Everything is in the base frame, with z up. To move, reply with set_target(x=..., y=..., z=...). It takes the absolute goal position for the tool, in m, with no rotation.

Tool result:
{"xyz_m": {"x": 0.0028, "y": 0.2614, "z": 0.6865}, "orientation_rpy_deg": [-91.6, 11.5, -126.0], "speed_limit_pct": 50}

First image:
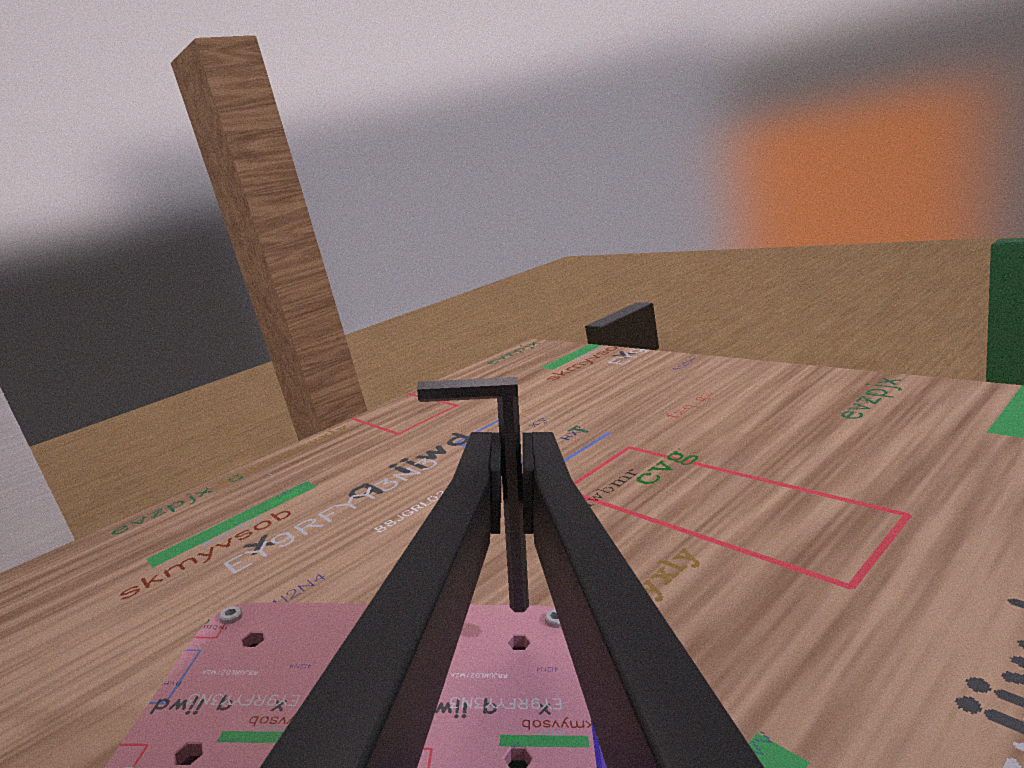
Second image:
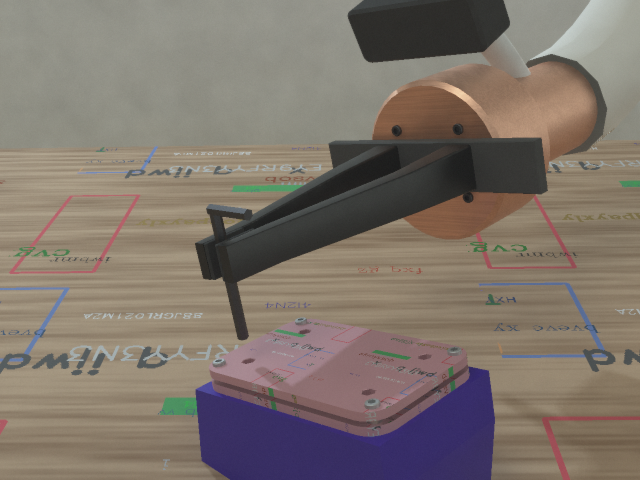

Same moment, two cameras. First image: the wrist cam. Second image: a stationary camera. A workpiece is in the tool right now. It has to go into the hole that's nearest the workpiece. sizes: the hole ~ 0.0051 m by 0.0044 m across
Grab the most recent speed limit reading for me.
50%
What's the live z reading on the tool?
0.6865 m
